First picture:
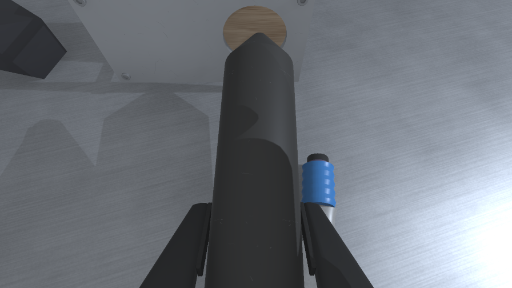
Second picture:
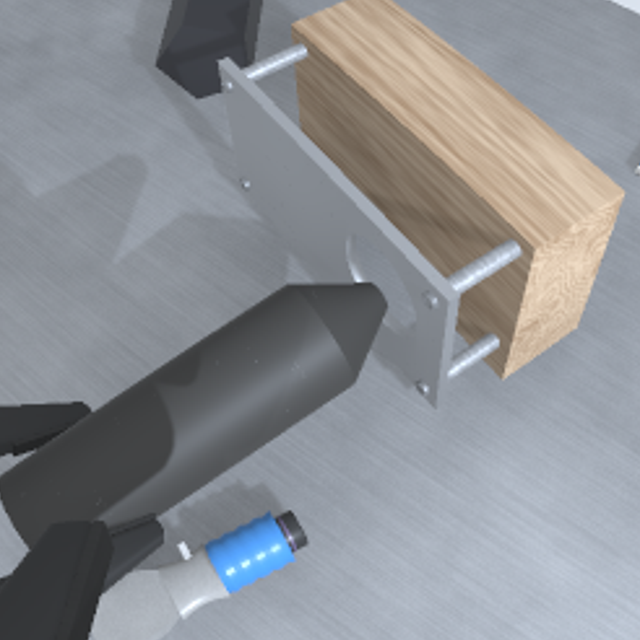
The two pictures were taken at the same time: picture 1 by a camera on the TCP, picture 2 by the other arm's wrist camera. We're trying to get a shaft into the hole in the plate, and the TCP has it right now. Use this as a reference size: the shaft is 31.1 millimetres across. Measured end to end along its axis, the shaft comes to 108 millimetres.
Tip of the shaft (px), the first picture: (259, 38)
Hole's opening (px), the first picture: (254, 37)
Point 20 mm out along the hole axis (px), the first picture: (254, 65)
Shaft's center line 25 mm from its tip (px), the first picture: (258, 80)
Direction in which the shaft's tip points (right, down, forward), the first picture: [0.02, -0.91, 0.40]
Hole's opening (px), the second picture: (380, 286)
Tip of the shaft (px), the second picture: (379, 295)
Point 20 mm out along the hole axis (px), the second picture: (317, 325)
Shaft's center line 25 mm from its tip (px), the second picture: (299, 348)
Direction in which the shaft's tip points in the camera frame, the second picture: [0.81, -0.55, 0.22]
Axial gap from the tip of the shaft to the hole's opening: 1.8 mm
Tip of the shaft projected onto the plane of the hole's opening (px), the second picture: (385, 291)
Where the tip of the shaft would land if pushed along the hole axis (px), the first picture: (259, 36)
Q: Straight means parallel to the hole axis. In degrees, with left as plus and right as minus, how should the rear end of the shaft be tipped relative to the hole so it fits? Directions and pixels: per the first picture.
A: -2°
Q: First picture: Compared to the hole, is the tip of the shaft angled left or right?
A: Right.
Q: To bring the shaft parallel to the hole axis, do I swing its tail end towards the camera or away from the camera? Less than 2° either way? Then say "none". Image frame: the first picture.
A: Towards
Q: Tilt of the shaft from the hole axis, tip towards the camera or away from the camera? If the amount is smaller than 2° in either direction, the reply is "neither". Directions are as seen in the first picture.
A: Towards
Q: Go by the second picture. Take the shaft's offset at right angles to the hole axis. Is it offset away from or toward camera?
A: Toward
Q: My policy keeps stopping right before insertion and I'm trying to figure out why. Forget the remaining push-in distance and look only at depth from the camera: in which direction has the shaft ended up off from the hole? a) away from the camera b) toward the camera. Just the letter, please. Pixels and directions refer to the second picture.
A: b
